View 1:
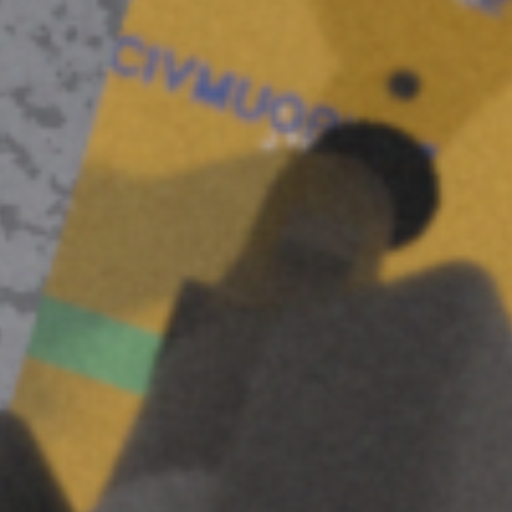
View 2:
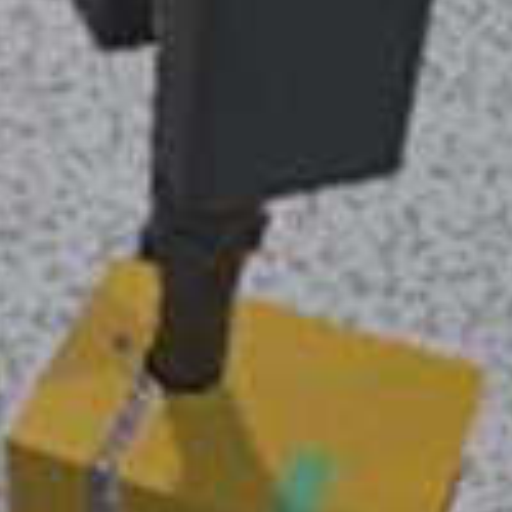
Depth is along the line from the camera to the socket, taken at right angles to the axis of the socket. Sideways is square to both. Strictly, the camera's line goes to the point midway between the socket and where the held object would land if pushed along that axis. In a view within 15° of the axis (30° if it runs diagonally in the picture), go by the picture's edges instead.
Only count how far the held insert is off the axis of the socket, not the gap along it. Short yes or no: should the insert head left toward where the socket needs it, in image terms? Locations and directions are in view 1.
No
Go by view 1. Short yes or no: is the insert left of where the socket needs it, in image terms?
Yes
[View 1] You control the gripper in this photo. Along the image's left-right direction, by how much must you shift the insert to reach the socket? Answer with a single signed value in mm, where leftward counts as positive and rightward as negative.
-1.7 mm
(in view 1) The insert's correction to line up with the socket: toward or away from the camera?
Toward
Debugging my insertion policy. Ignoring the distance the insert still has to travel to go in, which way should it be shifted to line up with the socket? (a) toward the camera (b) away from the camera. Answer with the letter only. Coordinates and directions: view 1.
a
